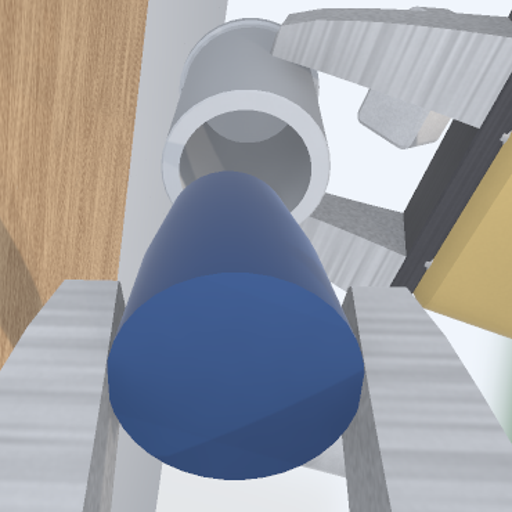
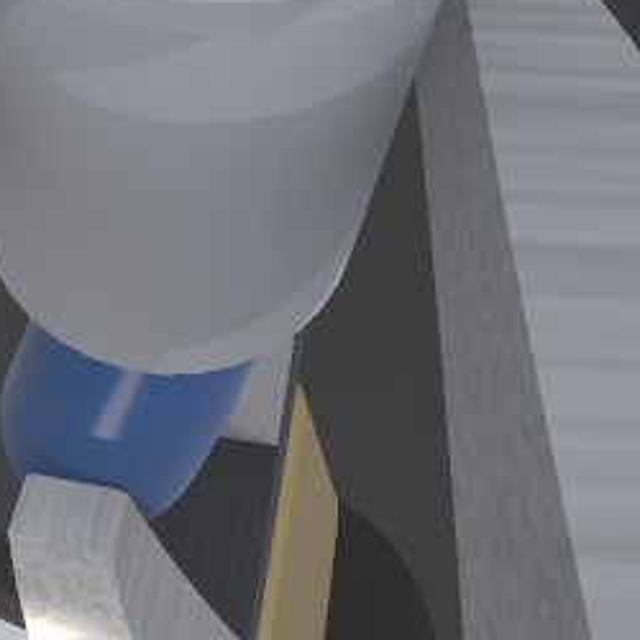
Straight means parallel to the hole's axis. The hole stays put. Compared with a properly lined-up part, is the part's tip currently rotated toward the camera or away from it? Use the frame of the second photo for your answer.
The tip is rotated 2° away from the camera.
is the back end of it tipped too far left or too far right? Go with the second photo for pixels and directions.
left
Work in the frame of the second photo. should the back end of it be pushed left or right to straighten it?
right
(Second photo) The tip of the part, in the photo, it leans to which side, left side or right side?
right
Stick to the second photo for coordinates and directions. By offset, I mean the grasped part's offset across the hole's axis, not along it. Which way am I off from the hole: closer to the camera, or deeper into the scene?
Deeper into the scene.
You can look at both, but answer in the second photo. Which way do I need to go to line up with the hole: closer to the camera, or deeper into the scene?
Closer to the camera.
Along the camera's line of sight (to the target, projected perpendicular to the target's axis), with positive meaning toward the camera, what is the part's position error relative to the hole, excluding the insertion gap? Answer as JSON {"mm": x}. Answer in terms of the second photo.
{"mm": -2.2}
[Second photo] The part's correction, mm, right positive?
-2.2 mm
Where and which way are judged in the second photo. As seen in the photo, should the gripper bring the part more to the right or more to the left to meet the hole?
It should bring it more to the left.
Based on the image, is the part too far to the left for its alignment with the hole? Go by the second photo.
No
